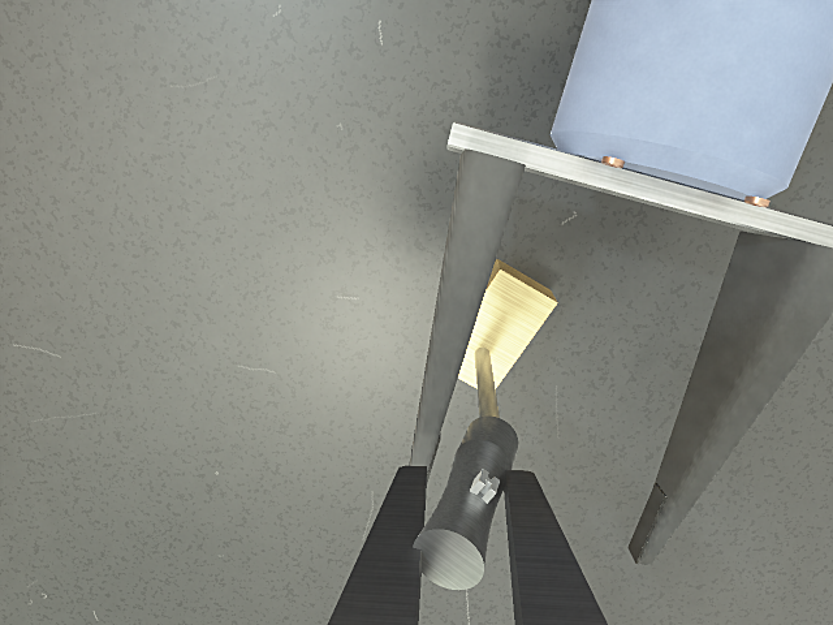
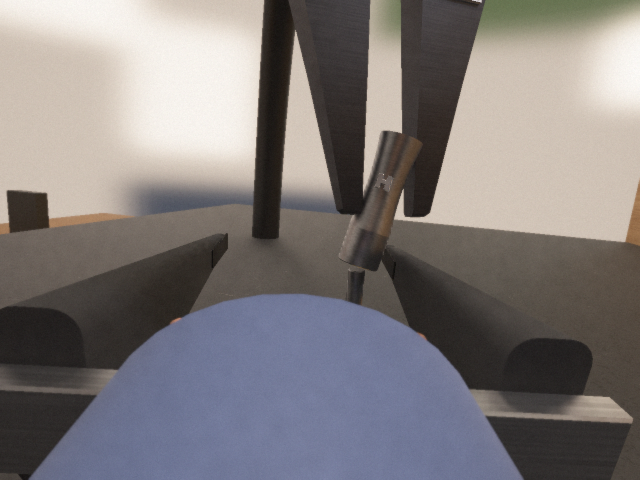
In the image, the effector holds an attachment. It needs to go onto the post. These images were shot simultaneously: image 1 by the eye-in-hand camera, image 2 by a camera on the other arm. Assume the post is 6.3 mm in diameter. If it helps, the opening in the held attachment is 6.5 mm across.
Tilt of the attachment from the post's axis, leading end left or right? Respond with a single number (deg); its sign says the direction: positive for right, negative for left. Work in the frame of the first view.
15

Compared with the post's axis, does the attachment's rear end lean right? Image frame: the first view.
no
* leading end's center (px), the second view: [357, 264]
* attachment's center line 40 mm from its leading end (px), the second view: [394, 159]
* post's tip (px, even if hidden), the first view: [491, 435]
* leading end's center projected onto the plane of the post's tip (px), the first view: [491, 434]
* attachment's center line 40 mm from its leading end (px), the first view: [457, 534]
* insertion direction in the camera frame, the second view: [-0.07, 0.98, 0.18]

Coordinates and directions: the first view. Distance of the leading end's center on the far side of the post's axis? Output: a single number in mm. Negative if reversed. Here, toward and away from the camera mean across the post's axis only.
-0.1

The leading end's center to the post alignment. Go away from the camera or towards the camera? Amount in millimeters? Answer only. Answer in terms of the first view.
away, 0.1 mm
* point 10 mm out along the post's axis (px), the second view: [359, 243]

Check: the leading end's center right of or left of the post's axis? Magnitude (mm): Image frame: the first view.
0.0 mm
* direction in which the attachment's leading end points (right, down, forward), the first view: [0.32, -0.32, 0.89]
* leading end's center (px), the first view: [492, 438]
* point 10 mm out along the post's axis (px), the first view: [494, 455]
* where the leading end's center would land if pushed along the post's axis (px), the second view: [356, 269]
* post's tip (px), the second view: [356, 269]
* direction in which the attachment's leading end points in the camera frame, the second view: [-0.32, 0.94, 0.10]
